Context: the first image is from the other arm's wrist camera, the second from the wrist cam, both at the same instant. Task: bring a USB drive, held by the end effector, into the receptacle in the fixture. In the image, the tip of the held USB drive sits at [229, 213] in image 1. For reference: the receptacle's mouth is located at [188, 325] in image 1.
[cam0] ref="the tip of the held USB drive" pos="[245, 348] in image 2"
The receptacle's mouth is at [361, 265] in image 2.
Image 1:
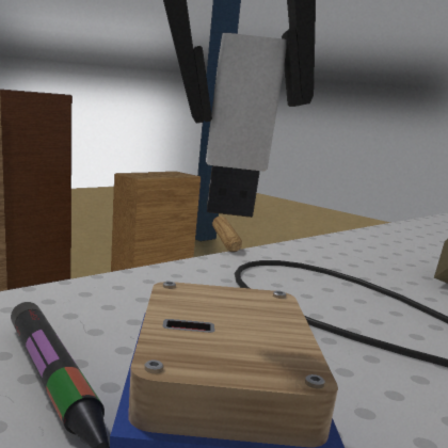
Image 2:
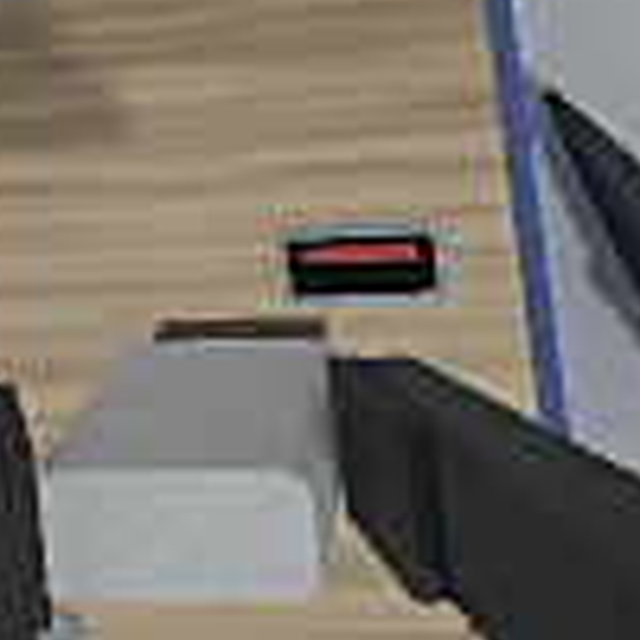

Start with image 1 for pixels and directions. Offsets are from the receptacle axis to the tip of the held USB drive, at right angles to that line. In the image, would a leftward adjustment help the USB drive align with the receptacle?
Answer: Yes

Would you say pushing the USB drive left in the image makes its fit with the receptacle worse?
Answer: No

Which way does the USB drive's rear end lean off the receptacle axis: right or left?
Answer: Right

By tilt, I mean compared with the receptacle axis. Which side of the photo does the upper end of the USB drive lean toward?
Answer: The right.

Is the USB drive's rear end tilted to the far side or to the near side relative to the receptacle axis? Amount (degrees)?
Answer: Far side, 1.4 deg
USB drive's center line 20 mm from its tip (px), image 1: [240, 134]
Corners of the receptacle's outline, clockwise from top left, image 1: [167, 320], [210, 324], [210, 331], [166, 327]
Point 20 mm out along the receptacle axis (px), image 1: [194, 258]
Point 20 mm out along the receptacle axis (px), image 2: [359, 310]
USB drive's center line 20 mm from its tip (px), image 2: [216, 423]
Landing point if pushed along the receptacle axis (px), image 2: [269, 268]
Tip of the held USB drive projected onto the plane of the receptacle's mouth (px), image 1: [216, 328]
